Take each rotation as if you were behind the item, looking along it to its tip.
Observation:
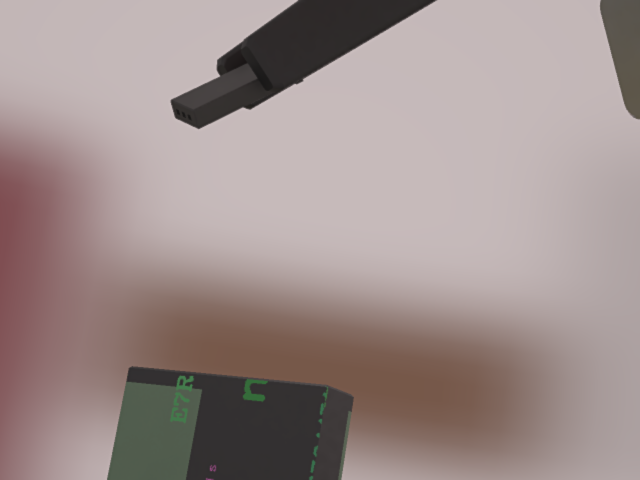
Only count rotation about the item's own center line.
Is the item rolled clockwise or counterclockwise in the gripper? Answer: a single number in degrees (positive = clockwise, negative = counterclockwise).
-29
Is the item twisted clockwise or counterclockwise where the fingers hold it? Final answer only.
counterclockwise
